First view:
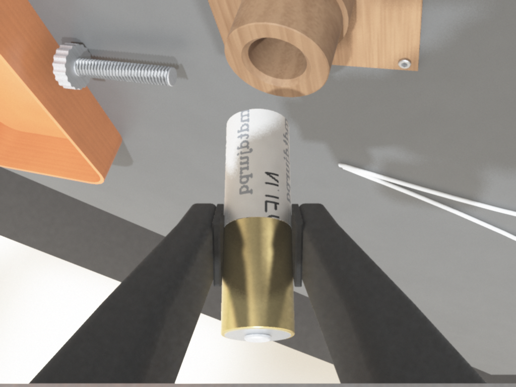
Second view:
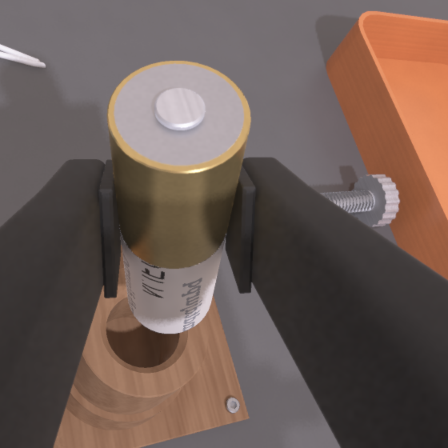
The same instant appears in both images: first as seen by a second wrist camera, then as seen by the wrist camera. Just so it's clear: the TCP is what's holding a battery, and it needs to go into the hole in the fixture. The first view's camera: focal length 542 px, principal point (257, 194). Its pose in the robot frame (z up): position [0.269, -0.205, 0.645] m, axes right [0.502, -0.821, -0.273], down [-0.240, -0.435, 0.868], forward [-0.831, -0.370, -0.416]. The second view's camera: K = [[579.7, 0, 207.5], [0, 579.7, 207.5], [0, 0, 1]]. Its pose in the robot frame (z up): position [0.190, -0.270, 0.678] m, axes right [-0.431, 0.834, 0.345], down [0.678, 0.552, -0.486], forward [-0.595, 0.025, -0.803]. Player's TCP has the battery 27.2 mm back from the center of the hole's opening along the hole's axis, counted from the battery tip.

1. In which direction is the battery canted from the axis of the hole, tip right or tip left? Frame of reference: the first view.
left
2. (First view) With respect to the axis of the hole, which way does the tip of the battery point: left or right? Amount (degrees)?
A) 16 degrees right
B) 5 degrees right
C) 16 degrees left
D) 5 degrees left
C
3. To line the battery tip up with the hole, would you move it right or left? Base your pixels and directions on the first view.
left
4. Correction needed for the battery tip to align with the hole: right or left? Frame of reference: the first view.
left
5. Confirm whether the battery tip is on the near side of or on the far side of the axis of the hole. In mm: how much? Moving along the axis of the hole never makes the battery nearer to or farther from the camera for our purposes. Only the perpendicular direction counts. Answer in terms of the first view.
0 mm
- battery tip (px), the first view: (257, 125)
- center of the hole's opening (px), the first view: (275, 63)
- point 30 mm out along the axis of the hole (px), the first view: (252, 131)
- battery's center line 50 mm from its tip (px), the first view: (257, 267)
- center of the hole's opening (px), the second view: (145, 327)
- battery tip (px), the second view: (169, 293)
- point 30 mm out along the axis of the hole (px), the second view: (176, 288)
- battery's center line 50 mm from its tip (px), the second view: (175, 185)
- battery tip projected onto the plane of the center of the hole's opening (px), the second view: (142, 328)
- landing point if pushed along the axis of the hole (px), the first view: (278, 63)
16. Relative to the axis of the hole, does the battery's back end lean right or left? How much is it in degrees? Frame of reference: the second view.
left, 16 degrees
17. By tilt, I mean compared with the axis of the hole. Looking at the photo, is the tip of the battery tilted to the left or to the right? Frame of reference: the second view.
To the right.
